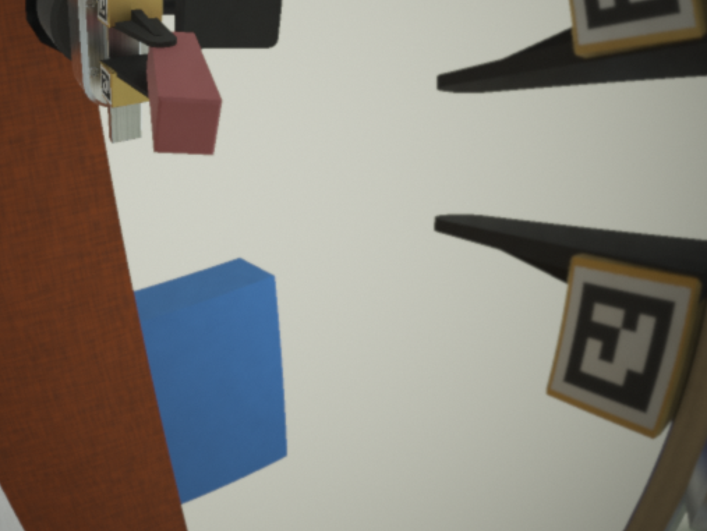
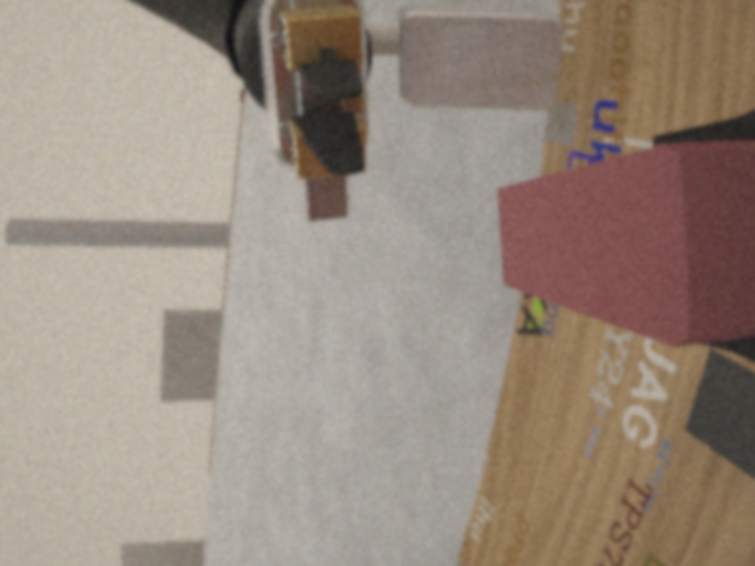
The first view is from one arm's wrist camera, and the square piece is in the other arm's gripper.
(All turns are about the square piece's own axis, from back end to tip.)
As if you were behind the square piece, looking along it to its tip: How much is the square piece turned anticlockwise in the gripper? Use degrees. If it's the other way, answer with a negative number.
5
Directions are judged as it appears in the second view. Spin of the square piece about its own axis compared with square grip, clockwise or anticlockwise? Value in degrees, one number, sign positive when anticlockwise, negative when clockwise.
5
